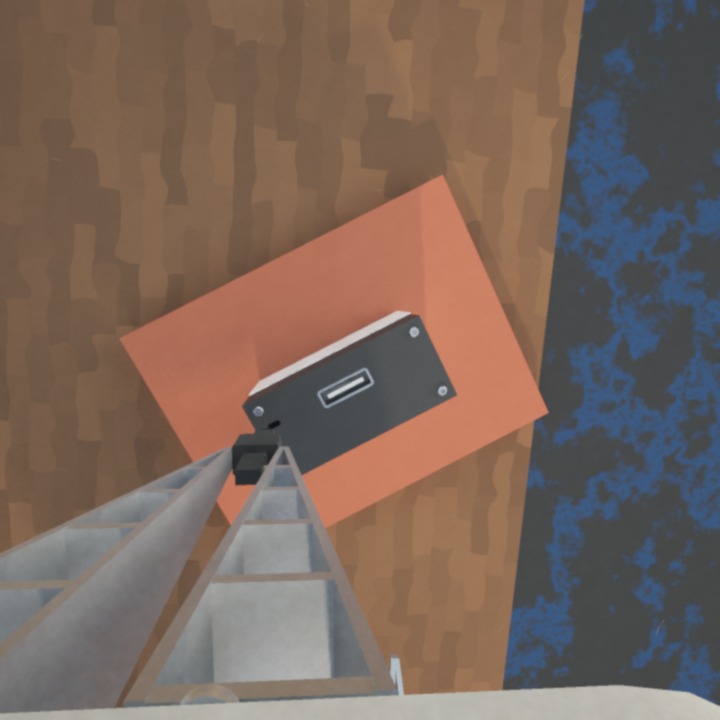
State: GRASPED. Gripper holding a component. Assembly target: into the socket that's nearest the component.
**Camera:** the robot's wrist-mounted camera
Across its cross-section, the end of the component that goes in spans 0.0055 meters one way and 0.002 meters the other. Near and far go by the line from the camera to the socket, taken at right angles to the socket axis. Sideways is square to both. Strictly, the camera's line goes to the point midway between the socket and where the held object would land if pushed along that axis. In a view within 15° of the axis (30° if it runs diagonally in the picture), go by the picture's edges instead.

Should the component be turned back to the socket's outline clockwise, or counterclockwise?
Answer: counterclockwise
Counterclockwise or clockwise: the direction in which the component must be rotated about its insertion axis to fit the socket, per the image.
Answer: counterclockwise
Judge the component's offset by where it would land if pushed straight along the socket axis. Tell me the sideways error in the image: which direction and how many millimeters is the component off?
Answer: Left, 1.8 mm
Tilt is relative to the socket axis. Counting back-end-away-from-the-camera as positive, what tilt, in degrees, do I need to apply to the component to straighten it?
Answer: 2 degrees
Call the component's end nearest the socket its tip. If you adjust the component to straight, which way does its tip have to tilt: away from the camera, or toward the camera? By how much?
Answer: Toward the camera, 2 degrees
